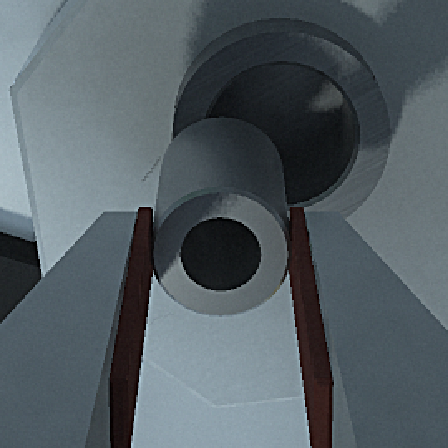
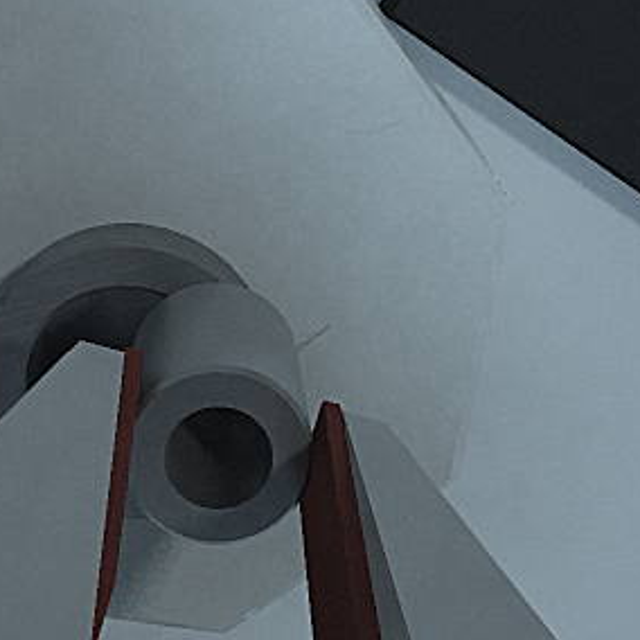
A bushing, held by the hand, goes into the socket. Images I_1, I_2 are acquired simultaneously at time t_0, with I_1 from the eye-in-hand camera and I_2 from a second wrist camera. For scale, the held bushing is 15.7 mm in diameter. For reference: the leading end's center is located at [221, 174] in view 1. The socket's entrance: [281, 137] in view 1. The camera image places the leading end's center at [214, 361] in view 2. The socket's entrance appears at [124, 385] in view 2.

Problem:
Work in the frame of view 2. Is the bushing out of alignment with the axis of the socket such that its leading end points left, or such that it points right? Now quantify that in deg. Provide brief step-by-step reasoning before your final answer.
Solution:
Leading end at [214, 361]
20 mm back along its center line: [218, 448]
If it were straight, that would be at [213, 455]
The difference has a component of 3.4 px right
At about 12.15 px/mm, that's 3.4 / 12.15 = 0.3 mm
Its rear end leans asin(0.3 / 20) = 1° that way, so its leading end points left
Final answer: 1° left

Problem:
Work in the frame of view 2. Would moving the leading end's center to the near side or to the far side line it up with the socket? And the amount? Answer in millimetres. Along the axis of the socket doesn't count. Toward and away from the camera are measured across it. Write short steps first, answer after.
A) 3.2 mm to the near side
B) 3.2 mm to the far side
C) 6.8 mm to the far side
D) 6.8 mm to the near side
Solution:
View 2: leading end at [214, 361], socket at [124, 385]
View 1: leading end at [221, 174], socket at [281, 137]
Let g be the gap along the axis, d the offset away from view 2's camera, and s the offset to the right in view 2
s ≈ 8.4 mm
In view 2 it looks -3.3 mm out along the axis: 0.4 g + 0.91 d - 0.06 s = -3.3
In view 1 it looks 3.6 mm out along the axis: 0.34 g - 0.94 d + 0.05 s = 3.6
Solving: g = 0.4 mm, d = -3.2 mm
Final answer: B

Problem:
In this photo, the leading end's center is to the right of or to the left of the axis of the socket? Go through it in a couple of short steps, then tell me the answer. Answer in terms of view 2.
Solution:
Leading end at [214, 361], socket at [124, 385]
Gap along the axis ≈ 0.4 mm
Pushed straight in, it lands at [214, 360]
Its miss has a component of 88.1 px right
Scale that way ≈ 10.54 px/mm
Offset = 88.1 / 10.54 = 8.4 mm
Final answer: Right
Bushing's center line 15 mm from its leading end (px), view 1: [221, 227]
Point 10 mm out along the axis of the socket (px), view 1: [285, 165]
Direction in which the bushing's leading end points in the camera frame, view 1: [0.01, -0.26, 0.97]
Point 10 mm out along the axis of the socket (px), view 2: [117, 430]
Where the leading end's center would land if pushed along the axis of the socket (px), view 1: [221, 173]

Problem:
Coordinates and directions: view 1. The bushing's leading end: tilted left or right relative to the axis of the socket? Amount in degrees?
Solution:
1° right
